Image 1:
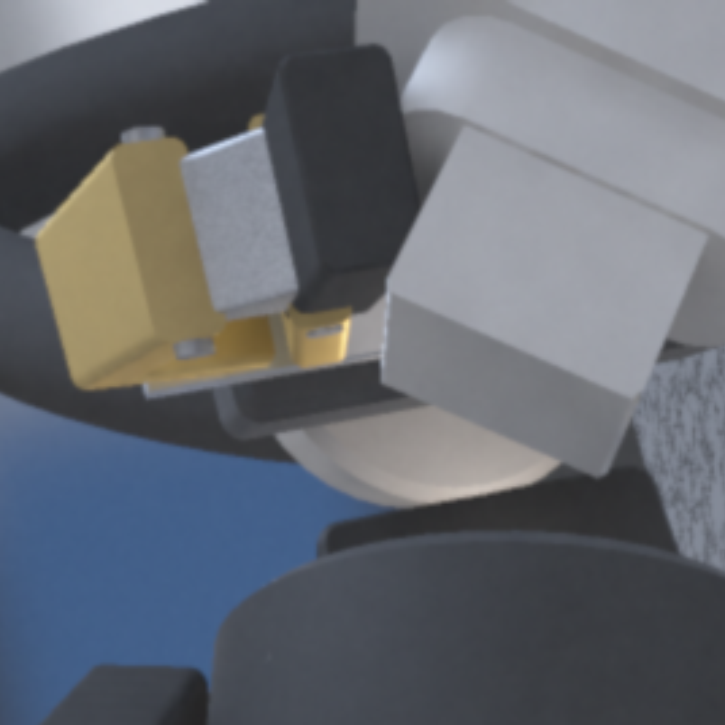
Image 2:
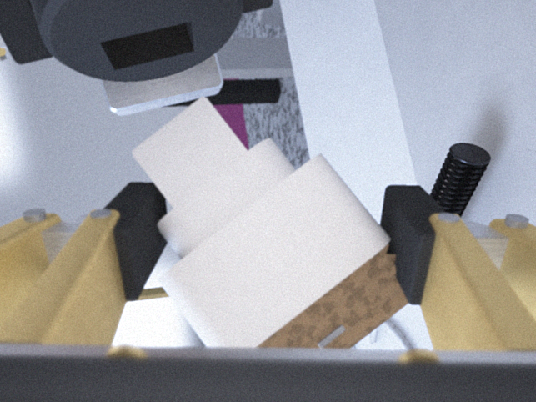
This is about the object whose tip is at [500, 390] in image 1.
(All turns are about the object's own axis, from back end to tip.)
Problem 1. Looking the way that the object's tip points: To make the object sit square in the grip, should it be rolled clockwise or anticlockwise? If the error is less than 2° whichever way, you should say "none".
none
